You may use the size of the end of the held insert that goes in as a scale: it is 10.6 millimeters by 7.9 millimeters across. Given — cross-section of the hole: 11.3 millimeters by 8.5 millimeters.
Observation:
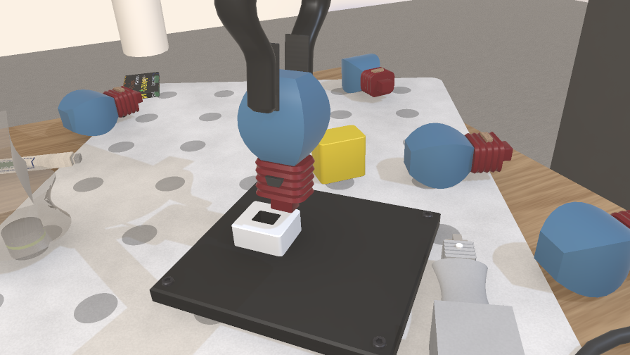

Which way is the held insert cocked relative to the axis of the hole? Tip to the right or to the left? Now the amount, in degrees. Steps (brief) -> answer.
Tip at [285, 207]
50 mm back along its center line: [285, 95]
If it were straight, that would be at [275, 100]
The difference has a component of 10.5 px to the right
At about 2.53 px/mm, that's 10.5 / 2.53 = 4.2 mm
Its top leans asin(4.2 / 50) = 5° that way, so its tip points to the left
=> 5° left
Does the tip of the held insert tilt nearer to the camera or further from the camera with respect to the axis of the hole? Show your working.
If it were straight, the held insert would be seen about 57° from end-on
It's seen about 63° from end-on
Its top leans 63 - 57 = 6° further from the camera, so its tip points nearer to the camera
=> nearer
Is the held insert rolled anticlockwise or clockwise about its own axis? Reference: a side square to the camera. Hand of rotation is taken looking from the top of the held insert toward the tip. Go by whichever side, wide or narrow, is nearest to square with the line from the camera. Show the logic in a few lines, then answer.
Across its tip, its midline runs from [274, 205] to [295, 209]
Square to the camera, that would run from [273, 207] to [296, 207]
So it's rolled about 26° clockwise
=> clockwise
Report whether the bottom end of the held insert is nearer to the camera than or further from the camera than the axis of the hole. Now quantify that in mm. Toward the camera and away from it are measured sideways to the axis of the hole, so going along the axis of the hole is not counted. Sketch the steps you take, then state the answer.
Tip at [285, 207], hole at [266, 217]
Gap along the axis ≈ 7.4 mm
Pushed straight in, it lands at [286, 221]
Its miss has a component of 5.8 px nearer to the camera
Scale that way ≈ 1.26 px/mm
Offset = 5.8 / 1.26 = 4.6 mm
=> 4.6 mm nearer
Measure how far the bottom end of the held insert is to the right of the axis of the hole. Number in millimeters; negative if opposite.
8.8
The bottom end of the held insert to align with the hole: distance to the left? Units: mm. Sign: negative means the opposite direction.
8.8
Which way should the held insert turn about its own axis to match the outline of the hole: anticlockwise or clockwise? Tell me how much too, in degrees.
0°
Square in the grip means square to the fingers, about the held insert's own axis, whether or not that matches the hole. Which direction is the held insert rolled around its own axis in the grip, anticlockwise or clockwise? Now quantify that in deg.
0°
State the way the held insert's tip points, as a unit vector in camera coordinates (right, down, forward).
[-0.03, 0.92, 0.39]
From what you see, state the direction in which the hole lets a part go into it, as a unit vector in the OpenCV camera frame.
[0.04, 0.86, 0.50]
